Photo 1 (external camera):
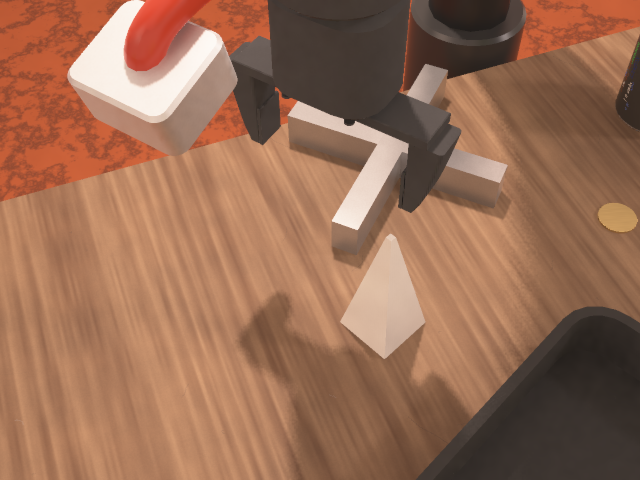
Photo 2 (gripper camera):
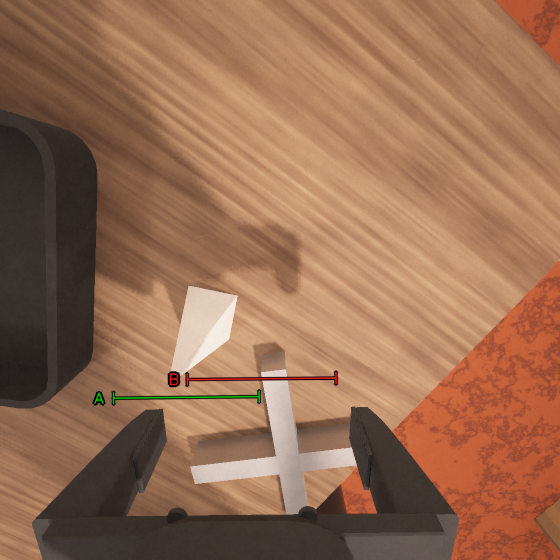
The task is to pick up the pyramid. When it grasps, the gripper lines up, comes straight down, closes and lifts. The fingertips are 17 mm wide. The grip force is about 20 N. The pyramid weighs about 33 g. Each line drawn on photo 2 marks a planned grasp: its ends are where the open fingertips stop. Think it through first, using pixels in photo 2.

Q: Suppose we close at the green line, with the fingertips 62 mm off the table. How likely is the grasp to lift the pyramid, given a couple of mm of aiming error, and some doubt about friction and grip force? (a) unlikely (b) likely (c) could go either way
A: Open fingertips: (113, 398) and (259, 396)
Way in: clear.
Between the pads: nothing. They close 11 mm to the side of it.
Answer: a
